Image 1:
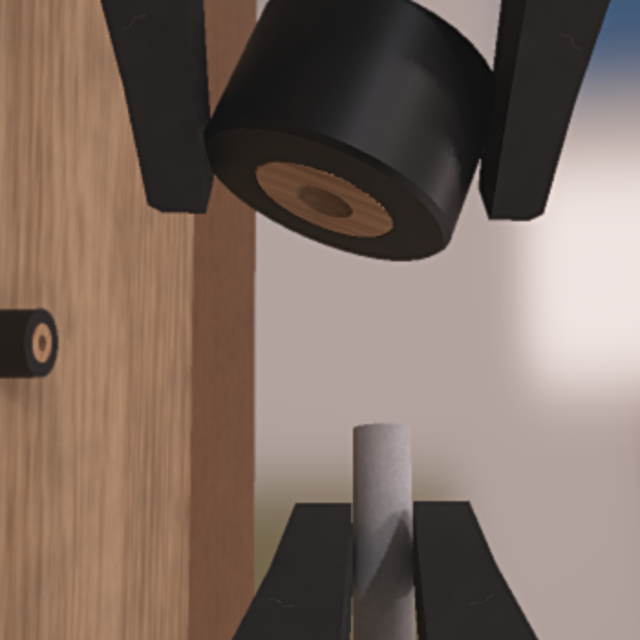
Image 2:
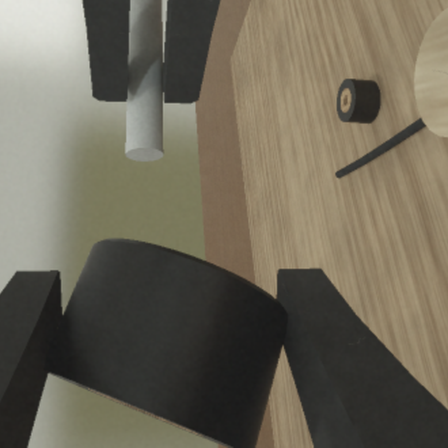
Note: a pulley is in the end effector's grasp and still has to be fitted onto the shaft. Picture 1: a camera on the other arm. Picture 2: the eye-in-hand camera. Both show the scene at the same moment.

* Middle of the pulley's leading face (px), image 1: (323, 202)
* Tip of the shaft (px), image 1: (381, 428)
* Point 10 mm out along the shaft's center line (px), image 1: (380, 354)
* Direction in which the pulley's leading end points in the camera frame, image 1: [-0.34, 0.89, -0.29]
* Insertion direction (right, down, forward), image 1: [0.02, 0.95, -0.32]
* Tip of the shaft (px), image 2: (144, 154)
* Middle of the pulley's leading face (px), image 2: (189, 281)
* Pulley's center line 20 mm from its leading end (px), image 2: (145, 406)
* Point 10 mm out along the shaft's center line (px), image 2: (144, 202)
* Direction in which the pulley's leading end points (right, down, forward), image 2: [0.35, -0.84, 0.43]
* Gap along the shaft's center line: 27.0 mm
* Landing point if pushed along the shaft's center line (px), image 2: (185, 131)
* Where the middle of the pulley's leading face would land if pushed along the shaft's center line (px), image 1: (320, 411)
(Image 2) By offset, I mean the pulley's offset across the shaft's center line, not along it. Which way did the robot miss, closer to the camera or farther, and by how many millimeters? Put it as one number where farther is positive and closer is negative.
-11.7 mm
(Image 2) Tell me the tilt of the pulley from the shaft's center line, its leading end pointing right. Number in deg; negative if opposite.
20.6
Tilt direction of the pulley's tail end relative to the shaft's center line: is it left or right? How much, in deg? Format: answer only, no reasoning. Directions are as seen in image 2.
Left, 20.6°
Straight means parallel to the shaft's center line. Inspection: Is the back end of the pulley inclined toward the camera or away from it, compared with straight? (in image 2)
The back end is inclined 2.7° toward the camera.
